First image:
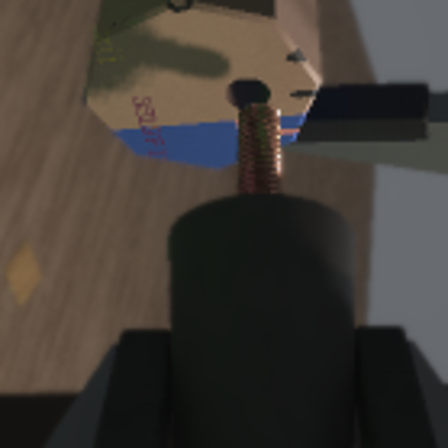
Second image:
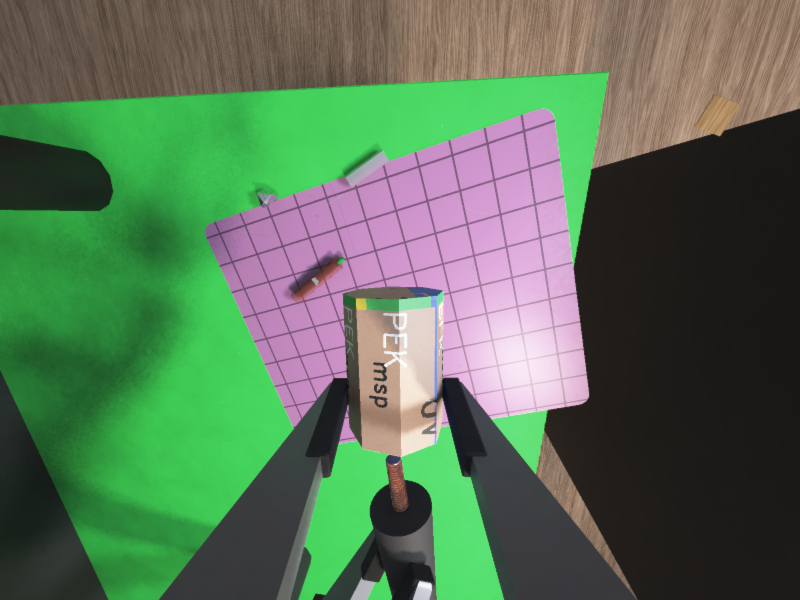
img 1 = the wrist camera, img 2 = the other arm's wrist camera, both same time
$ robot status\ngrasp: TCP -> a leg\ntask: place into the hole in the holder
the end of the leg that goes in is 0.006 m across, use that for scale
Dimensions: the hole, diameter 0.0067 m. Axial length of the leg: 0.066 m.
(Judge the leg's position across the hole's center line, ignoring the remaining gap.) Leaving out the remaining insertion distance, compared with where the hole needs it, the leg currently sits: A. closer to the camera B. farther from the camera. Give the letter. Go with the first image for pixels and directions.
A
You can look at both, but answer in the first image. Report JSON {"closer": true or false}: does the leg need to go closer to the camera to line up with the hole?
{"closer": false}
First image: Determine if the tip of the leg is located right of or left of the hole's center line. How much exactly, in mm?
1.6 mm right
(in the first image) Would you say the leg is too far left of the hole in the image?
No
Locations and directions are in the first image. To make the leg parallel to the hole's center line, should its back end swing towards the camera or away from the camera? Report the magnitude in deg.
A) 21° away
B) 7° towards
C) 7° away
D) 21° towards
B
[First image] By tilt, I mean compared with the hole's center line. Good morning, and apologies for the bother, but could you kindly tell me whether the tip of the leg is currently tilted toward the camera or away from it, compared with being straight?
Toward
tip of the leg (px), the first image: (258, 114)
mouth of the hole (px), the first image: (247, 94)
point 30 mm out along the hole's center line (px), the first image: (245, 269)
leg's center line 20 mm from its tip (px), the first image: (260, 243)
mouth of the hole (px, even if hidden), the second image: (400, 437)
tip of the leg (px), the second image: (393, 458)
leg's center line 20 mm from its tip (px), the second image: (400, 506)
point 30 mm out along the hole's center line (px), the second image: (401, 509)
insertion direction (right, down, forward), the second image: [-0.02, -0.99, -0.17]
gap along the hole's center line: 6.9 mm
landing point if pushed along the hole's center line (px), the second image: (392, 441)
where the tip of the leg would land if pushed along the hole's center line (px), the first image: (258, 79)
